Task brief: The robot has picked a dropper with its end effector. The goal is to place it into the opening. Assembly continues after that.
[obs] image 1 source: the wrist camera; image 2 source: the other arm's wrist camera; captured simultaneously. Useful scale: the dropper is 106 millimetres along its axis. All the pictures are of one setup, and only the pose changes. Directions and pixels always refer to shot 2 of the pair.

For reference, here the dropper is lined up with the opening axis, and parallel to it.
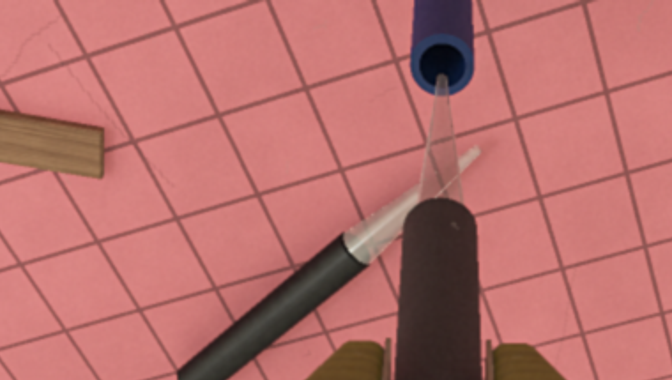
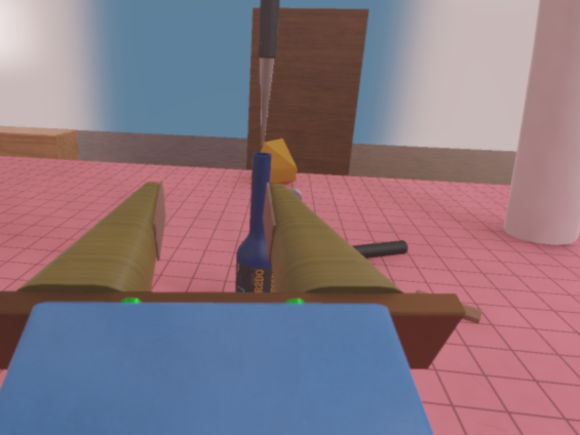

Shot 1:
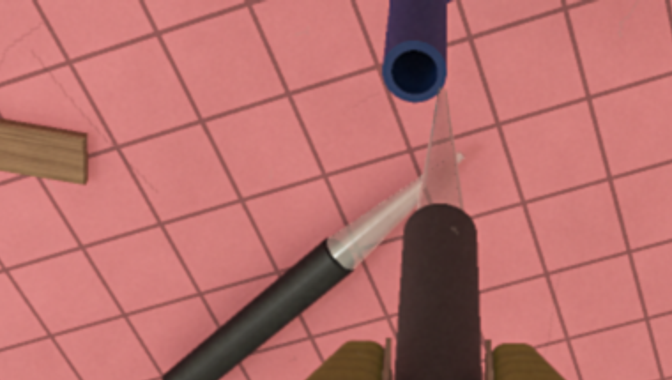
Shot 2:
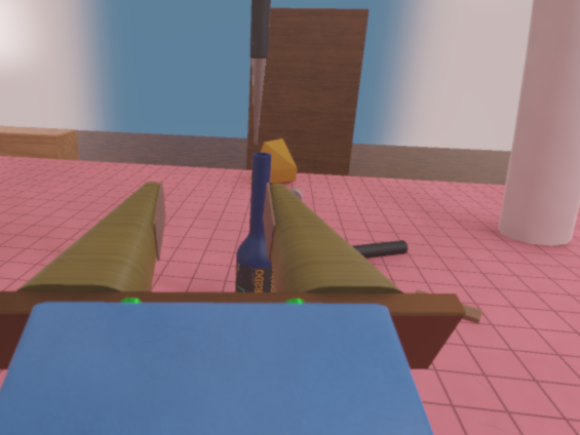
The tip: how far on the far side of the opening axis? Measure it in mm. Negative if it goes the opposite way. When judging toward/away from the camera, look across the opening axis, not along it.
2.9
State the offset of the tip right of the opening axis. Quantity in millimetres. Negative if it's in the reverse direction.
-4.2
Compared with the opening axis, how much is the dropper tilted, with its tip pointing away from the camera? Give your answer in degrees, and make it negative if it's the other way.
1
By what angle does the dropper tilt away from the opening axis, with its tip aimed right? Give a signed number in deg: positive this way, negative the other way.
0

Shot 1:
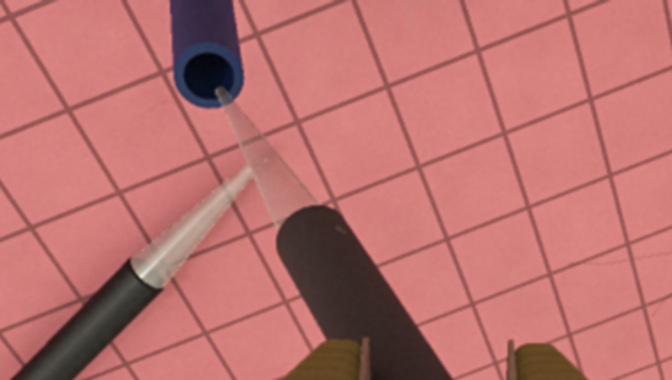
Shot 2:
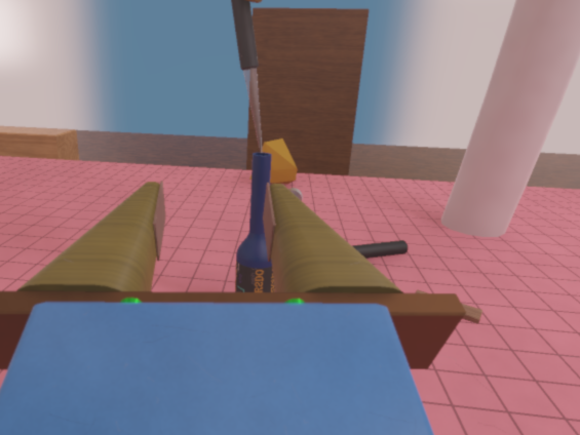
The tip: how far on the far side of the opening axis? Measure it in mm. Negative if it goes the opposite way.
2.9
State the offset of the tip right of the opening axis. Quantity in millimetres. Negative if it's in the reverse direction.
-0.5
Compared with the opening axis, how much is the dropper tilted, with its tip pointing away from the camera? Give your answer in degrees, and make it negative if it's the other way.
-4
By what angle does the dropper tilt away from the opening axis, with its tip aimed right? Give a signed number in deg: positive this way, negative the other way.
11
